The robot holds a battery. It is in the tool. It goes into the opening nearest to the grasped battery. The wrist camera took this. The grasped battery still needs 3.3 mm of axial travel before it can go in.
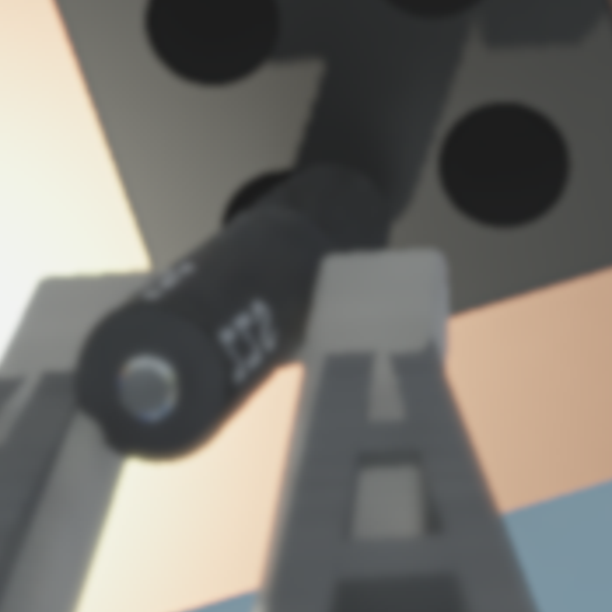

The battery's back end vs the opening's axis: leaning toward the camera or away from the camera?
Toward

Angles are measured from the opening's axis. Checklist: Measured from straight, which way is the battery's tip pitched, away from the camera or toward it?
The tip is pitched 7° away from the camera.

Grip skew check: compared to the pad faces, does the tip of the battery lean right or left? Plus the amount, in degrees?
8° right

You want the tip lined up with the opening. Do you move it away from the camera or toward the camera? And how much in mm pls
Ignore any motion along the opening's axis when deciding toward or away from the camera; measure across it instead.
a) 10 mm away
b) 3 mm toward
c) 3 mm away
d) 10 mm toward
c
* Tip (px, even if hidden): (331, 225)
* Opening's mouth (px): (286, 232)
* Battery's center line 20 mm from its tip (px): (262, 286)
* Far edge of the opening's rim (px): (270, 293)
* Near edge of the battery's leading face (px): (347, 168)
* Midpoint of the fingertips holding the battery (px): (243, 306)
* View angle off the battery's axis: 19°
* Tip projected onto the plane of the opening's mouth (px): (334, 210)
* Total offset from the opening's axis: 5 mm
